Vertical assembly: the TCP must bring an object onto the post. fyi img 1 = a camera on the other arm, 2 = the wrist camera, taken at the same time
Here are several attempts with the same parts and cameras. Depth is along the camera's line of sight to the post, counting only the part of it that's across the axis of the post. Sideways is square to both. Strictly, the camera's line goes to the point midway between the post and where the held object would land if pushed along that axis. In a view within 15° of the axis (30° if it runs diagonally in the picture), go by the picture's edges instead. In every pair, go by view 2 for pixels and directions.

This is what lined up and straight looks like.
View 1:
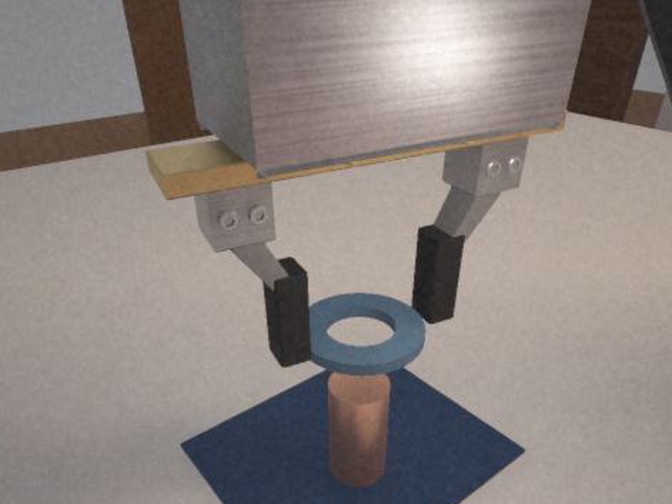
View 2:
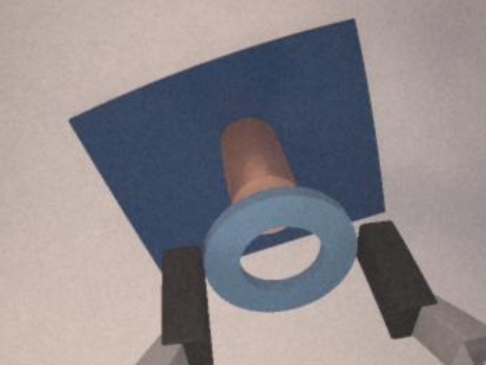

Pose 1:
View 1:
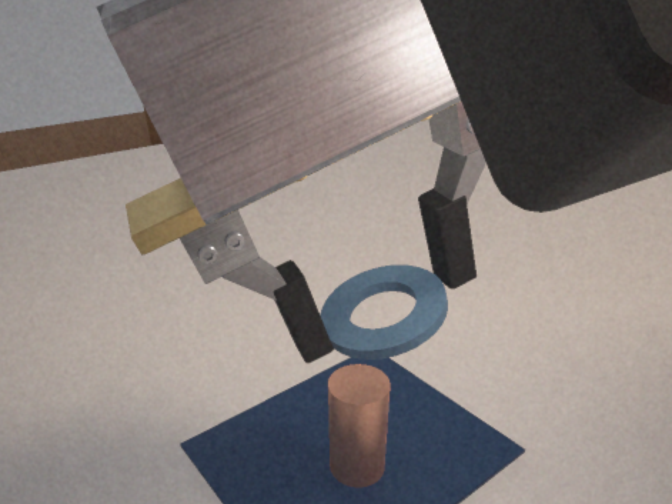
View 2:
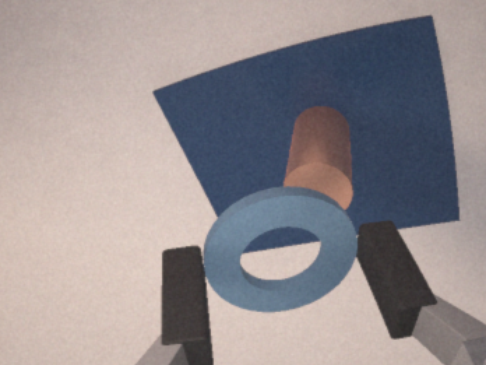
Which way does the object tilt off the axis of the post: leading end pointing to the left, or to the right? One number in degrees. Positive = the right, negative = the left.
-17
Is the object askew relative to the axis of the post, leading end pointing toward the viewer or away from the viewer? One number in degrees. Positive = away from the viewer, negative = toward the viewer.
+2
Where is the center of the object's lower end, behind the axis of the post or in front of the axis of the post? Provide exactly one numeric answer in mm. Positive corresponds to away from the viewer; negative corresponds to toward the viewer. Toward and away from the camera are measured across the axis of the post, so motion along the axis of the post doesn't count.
+3
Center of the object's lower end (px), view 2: (279, 250)
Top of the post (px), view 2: (317, 192)

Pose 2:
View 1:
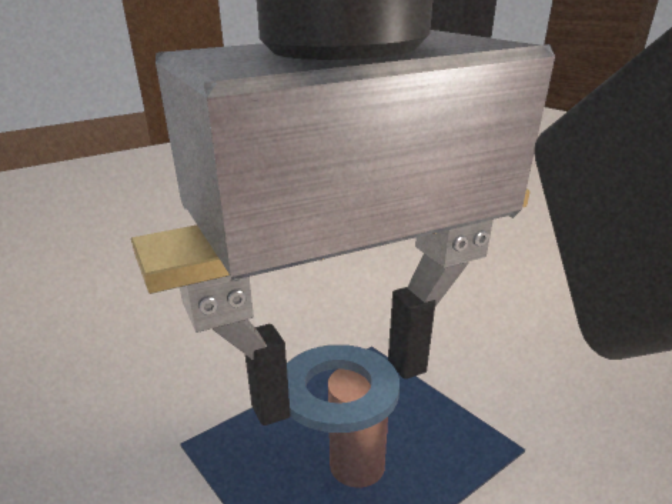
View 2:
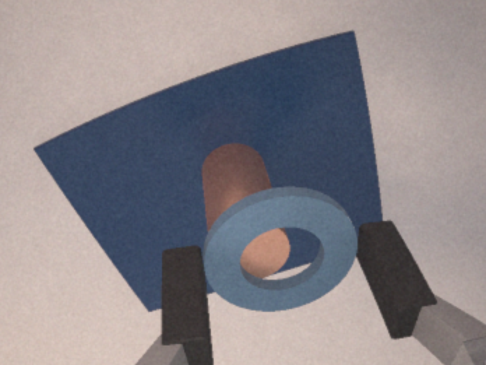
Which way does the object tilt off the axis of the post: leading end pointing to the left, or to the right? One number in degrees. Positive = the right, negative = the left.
0
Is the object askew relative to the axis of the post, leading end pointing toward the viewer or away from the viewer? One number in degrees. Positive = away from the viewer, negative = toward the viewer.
0
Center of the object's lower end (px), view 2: (279, 250)
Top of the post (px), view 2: (250, 253)

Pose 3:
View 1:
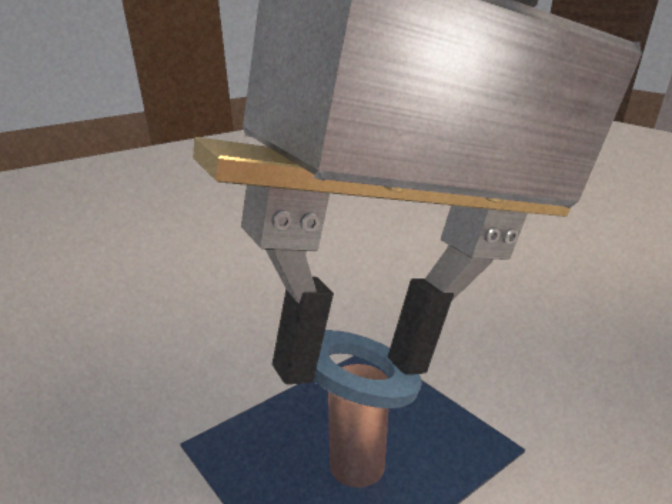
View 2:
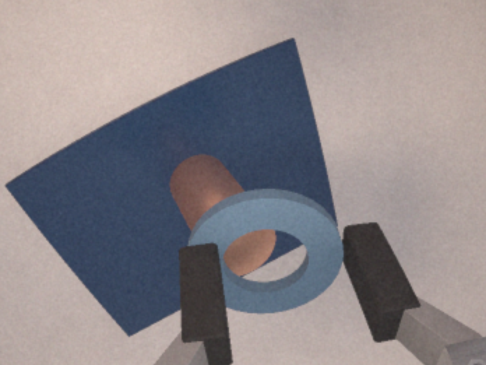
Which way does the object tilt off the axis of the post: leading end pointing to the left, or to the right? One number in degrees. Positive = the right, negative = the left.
+20
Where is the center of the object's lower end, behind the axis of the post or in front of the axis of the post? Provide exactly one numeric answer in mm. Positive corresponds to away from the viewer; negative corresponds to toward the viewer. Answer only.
-3
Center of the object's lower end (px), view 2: (264, 252)
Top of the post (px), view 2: (242, 247)

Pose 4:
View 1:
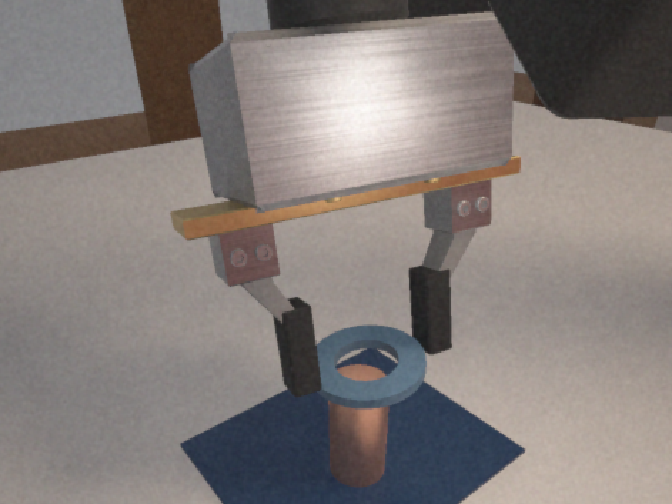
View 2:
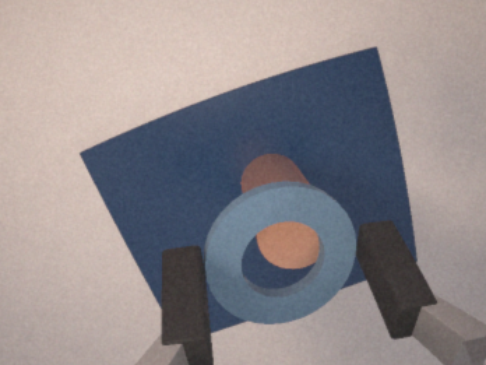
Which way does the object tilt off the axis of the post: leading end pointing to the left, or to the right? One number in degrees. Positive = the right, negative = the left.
-5
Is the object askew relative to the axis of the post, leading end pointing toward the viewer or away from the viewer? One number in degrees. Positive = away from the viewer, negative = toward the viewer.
-2
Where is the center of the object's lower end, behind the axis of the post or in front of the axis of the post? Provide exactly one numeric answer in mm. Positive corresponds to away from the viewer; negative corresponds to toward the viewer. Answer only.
+3
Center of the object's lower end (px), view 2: (279, 253)
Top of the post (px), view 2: (296, 234)

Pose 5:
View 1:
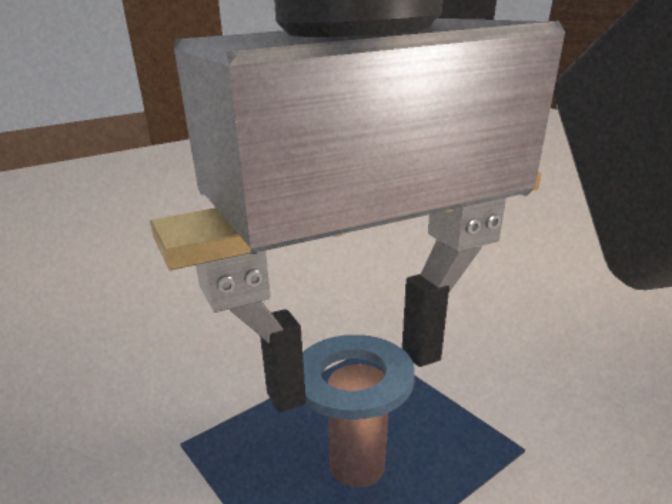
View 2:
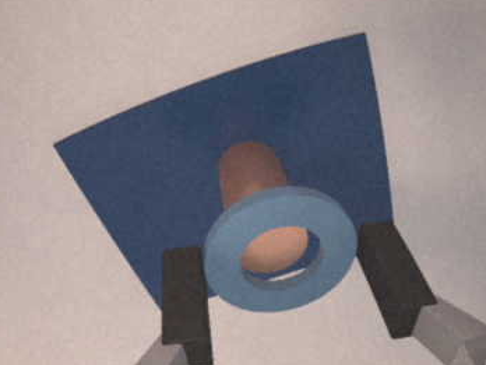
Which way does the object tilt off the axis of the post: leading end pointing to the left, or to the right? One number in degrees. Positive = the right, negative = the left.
-1
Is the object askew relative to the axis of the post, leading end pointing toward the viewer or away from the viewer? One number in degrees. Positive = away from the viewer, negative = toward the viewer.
-2
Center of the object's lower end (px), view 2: (279, 250)
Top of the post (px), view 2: (269, 243)
